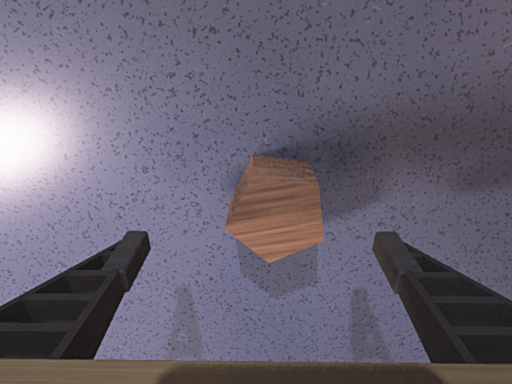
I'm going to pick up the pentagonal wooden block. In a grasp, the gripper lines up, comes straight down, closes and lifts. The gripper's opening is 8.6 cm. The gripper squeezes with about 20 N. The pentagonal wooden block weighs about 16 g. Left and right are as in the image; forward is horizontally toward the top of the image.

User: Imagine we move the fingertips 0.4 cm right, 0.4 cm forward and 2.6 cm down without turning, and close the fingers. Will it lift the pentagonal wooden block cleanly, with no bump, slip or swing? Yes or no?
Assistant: Yes

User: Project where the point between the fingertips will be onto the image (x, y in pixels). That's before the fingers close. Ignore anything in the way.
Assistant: [269, 197]

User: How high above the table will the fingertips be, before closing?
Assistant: 0.5 cm
